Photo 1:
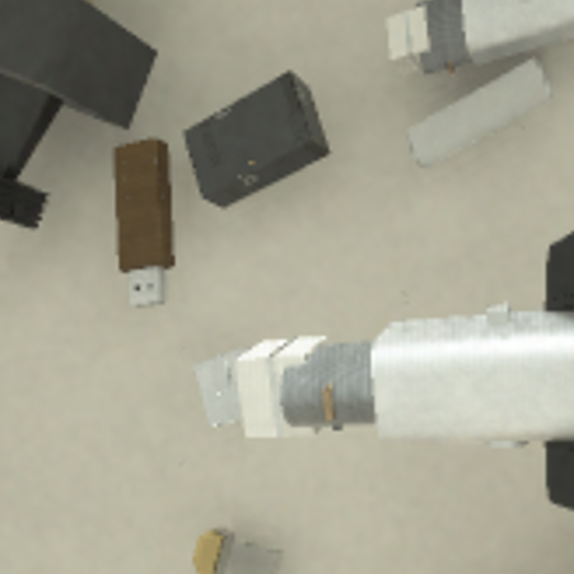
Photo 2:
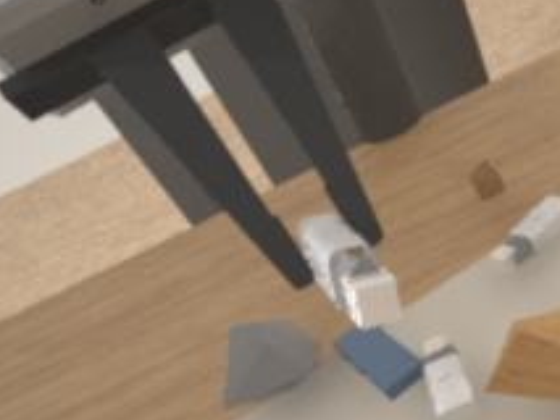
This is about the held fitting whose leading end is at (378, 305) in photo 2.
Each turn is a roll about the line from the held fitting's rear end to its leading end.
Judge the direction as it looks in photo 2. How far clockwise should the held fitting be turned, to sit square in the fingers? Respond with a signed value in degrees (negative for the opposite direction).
-18
